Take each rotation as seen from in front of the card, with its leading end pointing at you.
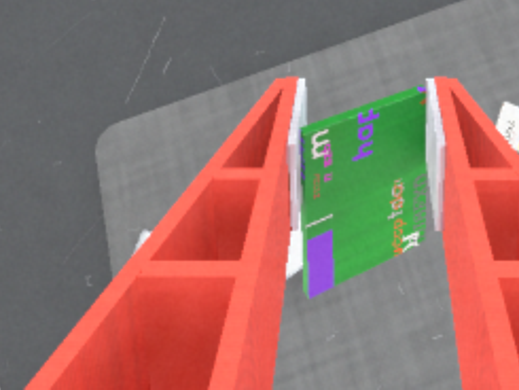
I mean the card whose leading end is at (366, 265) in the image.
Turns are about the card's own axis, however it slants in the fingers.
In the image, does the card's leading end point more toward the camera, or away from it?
Away

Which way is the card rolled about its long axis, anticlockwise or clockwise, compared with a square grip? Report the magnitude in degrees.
Clockwise, 31°

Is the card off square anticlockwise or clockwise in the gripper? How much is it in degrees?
Clockwise, 31°
